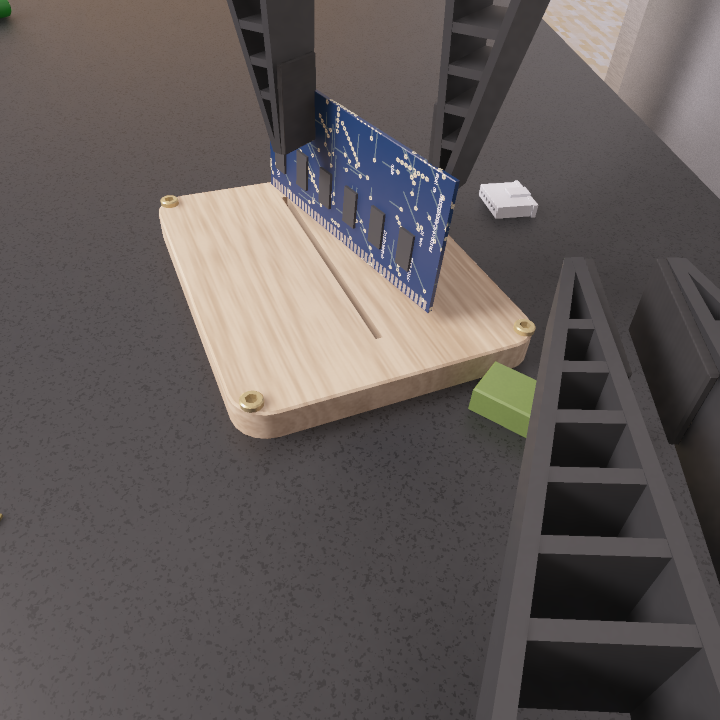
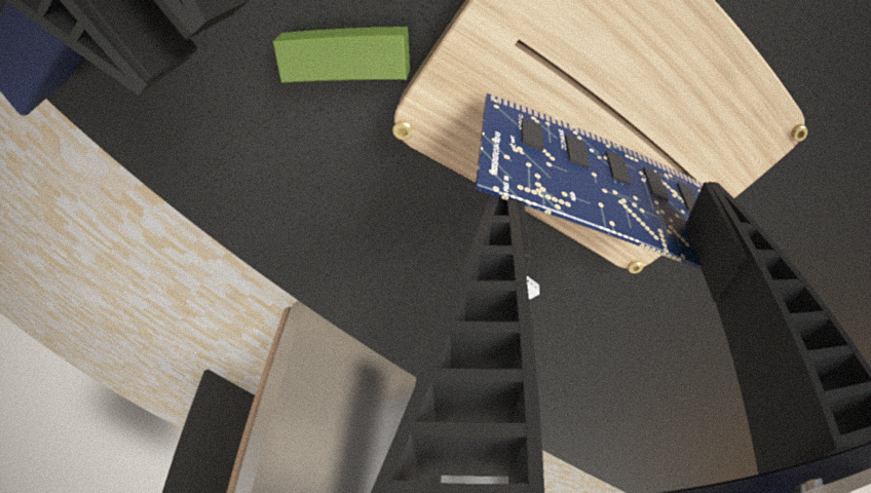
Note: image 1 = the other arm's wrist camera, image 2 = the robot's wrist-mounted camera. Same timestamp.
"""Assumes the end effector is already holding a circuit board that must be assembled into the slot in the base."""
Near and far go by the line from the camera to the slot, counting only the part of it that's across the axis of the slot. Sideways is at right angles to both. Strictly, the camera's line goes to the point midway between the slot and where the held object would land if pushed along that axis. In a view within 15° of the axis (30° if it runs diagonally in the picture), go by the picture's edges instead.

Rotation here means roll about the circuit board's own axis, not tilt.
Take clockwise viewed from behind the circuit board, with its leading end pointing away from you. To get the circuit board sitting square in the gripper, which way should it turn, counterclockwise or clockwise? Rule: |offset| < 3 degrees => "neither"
Counterclockwise

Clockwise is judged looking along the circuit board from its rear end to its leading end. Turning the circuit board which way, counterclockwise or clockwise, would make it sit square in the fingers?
Counterclockwise
